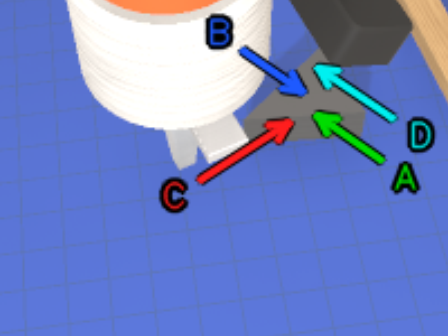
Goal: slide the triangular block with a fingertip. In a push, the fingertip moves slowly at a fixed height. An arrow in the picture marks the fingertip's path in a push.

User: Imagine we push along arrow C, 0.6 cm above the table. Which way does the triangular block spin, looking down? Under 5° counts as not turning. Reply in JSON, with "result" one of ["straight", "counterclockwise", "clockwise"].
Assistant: {"result": "clockwise"}
